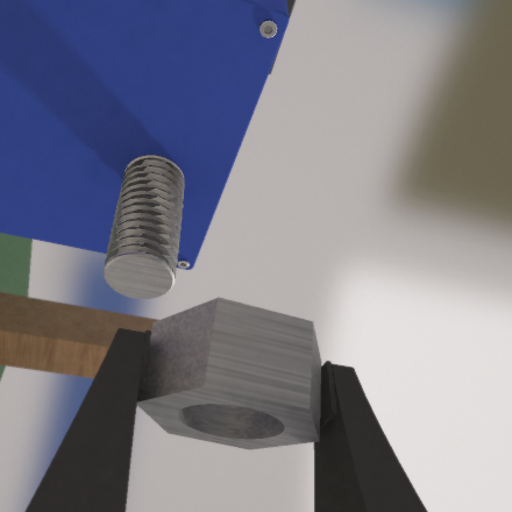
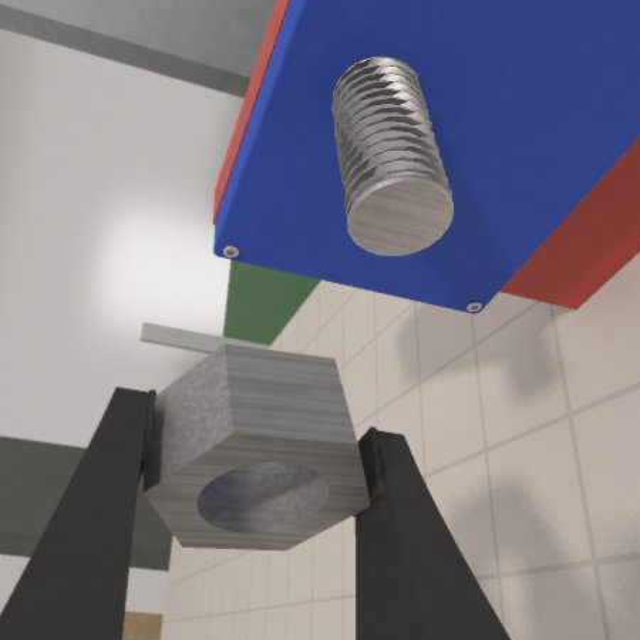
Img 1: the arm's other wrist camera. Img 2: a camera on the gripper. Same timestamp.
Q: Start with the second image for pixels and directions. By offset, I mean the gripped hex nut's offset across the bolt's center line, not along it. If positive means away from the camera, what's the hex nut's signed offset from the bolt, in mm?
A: +16 mm

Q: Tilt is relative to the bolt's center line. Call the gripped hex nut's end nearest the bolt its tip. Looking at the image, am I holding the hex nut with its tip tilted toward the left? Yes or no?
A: Yes

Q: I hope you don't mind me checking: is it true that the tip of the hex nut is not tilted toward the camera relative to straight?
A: Yes

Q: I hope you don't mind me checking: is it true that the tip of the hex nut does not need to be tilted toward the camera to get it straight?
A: No

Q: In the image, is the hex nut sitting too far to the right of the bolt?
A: No
